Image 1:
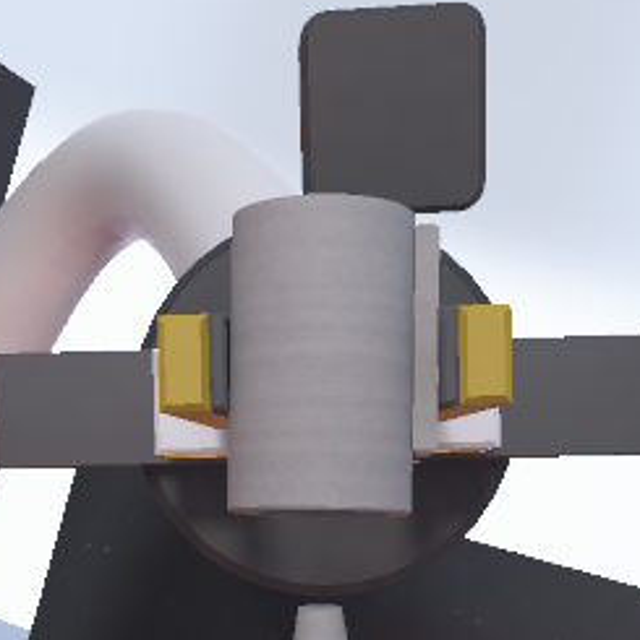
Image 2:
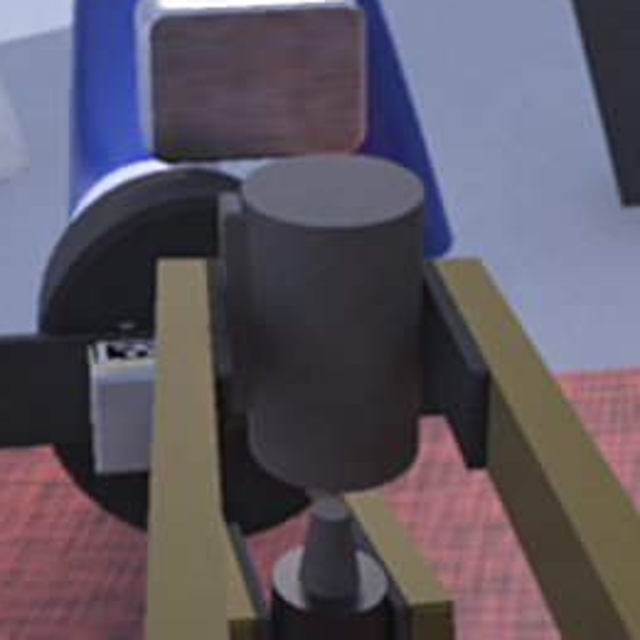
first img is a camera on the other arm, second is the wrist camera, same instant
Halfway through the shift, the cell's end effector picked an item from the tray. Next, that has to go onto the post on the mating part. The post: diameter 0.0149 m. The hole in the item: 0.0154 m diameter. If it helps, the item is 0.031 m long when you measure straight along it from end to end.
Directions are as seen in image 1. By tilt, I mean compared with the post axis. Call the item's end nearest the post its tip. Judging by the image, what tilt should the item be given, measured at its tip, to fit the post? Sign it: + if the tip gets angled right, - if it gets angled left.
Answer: 1.9°

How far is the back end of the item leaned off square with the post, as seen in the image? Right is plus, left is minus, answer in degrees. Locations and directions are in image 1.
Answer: 1.9°

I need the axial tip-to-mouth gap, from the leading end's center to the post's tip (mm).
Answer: 9.7

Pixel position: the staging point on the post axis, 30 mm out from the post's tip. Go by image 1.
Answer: x=314, y=318

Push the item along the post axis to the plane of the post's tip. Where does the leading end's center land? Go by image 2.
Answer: x=331, y=517

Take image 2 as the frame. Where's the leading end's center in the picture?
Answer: x=333, y=441

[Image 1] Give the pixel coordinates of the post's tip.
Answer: x=319, y=607

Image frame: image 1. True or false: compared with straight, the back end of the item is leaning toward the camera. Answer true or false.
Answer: false

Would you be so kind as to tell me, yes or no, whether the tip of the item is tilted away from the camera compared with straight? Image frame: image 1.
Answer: No

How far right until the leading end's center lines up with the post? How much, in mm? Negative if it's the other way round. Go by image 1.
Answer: -0.1

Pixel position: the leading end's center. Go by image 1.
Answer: x=318, y=513

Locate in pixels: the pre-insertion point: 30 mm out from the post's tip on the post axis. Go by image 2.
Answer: x=335, y=267

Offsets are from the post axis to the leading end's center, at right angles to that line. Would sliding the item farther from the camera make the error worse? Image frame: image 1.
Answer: Yes

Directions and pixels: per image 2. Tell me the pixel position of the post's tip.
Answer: x=330, y=509

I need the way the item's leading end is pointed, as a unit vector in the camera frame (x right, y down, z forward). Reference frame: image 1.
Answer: [-0.02, 1.00, -0.05]

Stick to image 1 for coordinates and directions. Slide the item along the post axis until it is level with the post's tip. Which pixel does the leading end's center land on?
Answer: x=320, y=605

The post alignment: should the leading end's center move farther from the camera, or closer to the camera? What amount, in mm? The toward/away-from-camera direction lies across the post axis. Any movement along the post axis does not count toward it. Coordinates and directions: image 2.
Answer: 1.7 mm farther

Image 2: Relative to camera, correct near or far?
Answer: Far
